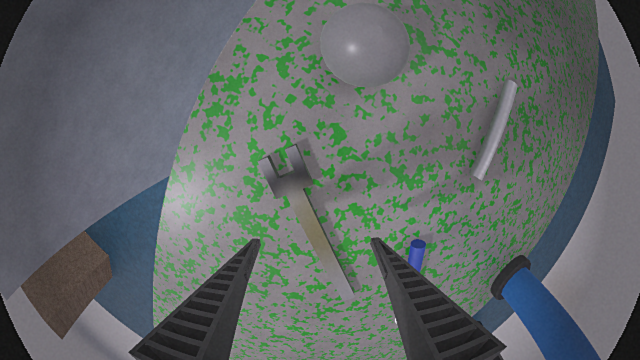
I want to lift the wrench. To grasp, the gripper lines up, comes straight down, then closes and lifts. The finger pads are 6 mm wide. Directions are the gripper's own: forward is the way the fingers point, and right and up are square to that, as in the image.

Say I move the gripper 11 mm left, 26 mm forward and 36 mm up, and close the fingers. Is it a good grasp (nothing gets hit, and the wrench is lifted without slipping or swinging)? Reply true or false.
true
